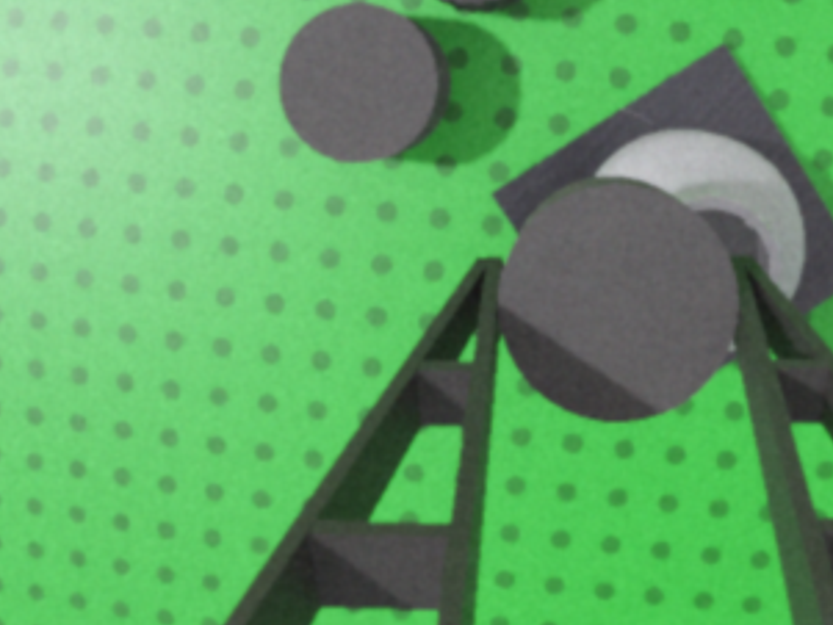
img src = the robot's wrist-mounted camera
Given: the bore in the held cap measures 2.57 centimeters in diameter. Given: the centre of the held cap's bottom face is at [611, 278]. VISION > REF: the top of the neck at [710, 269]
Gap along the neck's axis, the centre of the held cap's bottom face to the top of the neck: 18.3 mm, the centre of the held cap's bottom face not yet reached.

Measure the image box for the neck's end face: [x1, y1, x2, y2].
[640, 199, 779, 338]
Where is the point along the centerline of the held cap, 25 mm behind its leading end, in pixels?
[618, 304]
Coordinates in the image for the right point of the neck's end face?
[780, 269]
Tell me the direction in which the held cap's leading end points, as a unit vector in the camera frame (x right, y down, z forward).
[-0.01, -0.13, 0.99]
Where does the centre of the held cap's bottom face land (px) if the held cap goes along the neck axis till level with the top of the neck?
[608, 262]
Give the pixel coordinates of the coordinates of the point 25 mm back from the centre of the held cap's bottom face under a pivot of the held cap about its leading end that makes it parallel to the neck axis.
[618, 308]
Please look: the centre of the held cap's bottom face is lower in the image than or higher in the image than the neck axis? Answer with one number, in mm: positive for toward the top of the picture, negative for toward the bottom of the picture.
+1
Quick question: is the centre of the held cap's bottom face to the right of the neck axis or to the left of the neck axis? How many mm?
Left, 17 mm
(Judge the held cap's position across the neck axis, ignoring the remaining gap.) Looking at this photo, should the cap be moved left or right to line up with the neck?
It should be moved right.
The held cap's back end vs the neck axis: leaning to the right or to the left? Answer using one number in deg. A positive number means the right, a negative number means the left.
0
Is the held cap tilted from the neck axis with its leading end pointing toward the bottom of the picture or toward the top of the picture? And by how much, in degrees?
Down, 1°
